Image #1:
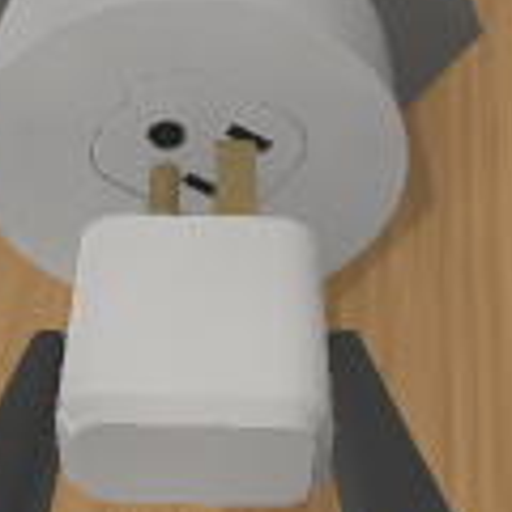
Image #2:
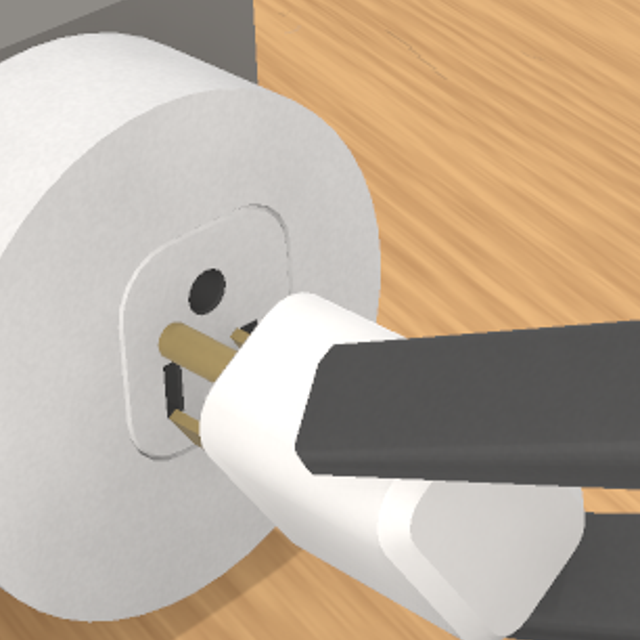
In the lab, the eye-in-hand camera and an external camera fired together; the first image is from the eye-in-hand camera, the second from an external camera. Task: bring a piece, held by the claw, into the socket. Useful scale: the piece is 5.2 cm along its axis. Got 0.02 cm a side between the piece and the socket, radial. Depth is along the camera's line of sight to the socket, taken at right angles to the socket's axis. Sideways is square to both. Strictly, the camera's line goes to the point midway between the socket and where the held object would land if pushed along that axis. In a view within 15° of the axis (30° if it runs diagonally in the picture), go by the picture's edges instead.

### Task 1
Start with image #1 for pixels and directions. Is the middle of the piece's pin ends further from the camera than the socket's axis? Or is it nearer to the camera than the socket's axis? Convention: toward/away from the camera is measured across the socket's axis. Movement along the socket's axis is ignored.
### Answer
Further
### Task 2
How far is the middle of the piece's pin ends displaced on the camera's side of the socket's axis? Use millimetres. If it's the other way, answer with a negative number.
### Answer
-4.2
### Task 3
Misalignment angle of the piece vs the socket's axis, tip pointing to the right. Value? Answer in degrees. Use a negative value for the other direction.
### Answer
1
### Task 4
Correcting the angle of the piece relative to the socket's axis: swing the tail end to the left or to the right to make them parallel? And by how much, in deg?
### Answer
Right, 1 degree
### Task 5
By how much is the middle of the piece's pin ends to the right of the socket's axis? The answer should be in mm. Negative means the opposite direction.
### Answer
0.6
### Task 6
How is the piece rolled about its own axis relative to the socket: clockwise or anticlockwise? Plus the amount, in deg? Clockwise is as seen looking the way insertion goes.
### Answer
Anticlockwise, 33 degrees
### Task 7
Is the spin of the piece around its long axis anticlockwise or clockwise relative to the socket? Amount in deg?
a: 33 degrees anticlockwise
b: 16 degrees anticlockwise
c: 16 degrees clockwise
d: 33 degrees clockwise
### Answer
a
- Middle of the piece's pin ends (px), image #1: (202, 171)
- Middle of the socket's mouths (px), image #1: (198, 150)
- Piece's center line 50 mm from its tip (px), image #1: (194, 450)
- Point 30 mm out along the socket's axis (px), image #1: (198, 301)
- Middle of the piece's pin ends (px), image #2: (193, 363)
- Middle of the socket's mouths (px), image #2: (210, 333)
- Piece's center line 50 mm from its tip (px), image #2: (486, 517)
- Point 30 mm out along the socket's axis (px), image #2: (379, 423)
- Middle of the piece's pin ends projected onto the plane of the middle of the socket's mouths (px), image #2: (191, 362)
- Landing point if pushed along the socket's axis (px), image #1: (202, 169)
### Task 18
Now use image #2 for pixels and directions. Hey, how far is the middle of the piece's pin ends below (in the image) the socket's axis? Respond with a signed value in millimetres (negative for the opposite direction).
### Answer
4.3
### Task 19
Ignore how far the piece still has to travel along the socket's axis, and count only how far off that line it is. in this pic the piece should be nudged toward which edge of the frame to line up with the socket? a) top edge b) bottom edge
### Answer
a
